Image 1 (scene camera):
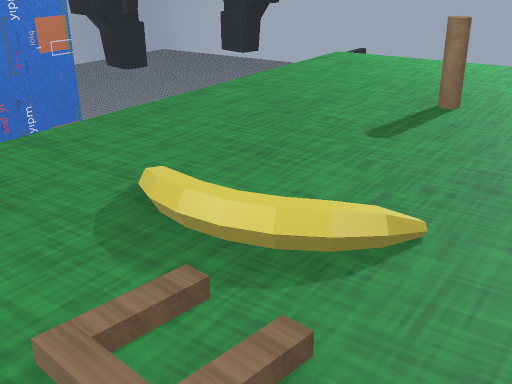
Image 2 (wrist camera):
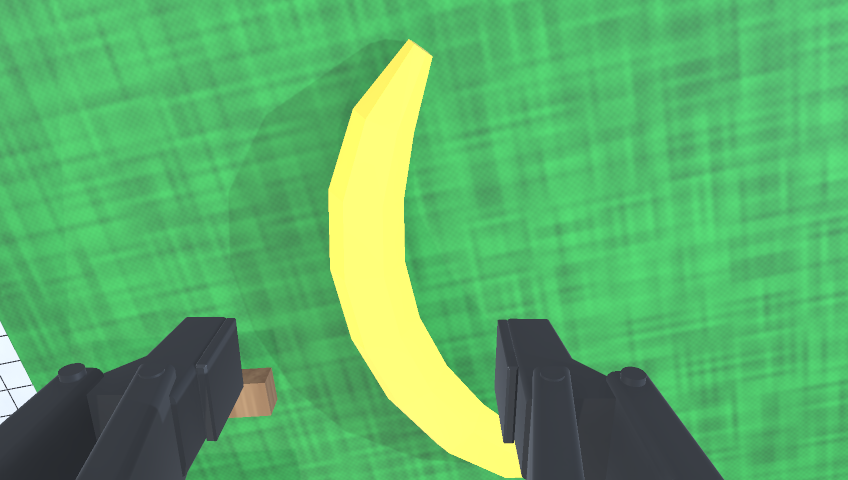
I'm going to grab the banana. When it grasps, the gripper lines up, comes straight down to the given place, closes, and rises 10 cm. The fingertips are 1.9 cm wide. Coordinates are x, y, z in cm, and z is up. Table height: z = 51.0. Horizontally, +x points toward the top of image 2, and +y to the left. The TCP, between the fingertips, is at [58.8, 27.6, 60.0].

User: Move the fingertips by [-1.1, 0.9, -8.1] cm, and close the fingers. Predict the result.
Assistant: It's held firmly, and lifts cleanly.

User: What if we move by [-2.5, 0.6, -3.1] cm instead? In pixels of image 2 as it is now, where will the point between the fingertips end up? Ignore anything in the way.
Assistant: [361, 372]

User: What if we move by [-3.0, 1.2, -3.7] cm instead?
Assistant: [342, 374]

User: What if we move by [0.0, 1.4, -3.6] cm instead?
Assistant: [330, 288]

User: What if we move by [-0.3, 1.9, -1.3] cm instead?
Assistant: [300, 336]

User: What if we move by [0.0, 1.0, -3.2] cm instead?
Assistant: [341, 294]

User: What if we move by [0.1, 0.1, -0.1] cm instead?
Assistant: [362, 349]

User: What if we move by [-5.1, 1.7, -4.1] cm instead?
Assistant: [332, 423]
